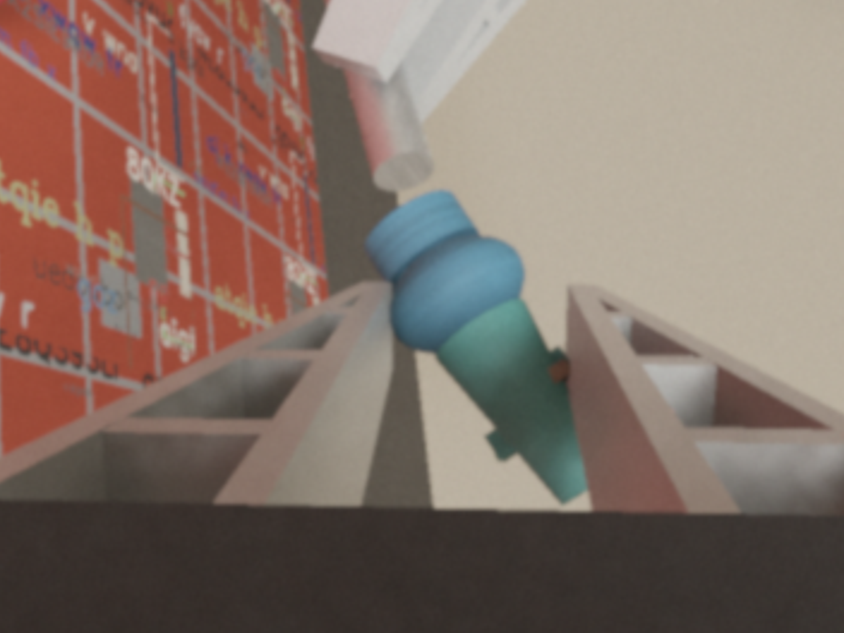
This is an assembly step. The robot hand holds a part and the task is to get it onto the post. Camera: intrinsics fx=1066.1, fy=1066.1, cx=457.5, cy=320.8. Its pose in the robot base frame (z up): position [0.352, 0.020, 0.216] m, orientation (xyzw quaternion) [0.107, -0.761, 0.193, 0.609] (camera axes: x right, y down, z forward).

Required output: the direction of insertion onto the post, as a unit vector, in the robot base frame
[0.00, -0.98, -0.19]
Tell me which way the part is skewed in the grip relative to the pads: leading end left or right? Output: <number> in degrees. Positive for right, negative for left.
-33
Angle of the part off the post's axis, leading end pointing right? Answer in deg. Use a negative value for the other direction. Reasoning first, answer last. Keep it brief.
Leading end at [408, 222]
50 mm back along its center line: [578, 477]
If it were straight, that would be at [489, 504]
The difference has a component of 95.3 px right
At about 6.7 px/mm, that's 95.3 / 6.7 = 14.2 mm
Its back end leans asin(14.2 / 50) = 16° that way, so its leading end points left
Final answer: -16
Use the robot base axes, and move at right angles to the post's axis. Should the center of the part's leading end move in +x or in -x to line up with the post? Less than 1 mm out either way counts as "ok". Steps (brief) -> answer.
Move right ≈ 1.6 mm, along [-0.13, -0.19, 0.97]
Move away from the camera ≈ 4.9 mm, along [-0.99, 0.02, -0.13]
x: 1.6 × -0.13 + 4.9 × -0.99 = -5.1 mm
Final answer: -x
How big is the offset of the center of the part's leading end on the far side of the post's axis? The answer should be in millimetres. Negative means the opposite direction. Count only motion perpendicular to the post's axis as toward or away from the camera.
-4.9
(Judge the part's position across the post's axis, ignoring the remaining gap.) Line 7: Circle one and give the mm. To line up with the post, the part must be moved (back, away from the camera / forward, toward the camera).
Back, away from the camera, 4.9 mm
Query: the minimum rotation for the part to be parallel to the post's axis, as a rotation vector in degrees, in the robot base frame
[-15, 3, -13]
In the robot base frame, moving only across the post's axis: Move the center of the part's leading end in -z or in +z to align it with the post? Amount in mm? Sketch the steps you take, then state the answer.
Move right ≈ 1.6 mm, along [-0.13, -0.19, 0.97]
Move away from the camera ≈ 4.9 mm, along [-0.99, 0.02, -0.13]
z: 1.6 × 0.97 + 4.9 × -0.13 = 0.9 mm
Final answer: 0.9 mm +z
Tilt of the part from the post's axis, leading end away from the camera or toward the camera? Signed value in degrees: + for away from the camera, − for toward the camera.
-12
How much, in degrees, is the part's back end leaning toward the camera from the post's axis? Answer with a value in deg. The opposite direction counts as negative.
-12
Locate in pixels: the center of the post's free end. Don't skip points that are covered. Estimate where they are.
[404, 172]
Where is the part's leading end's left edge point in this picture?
[363, 250]
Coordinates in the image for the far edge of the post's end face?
[408, 189]
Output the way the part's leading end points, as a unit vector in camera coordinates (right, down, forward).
[-0.53, -0.81, 0.24]
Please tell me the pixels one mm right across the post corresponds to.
5.7
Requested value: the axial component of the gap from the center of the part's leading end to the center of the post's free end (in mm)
13.4
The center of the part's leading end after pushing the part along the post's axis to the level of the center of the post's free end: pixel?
[390, 158]
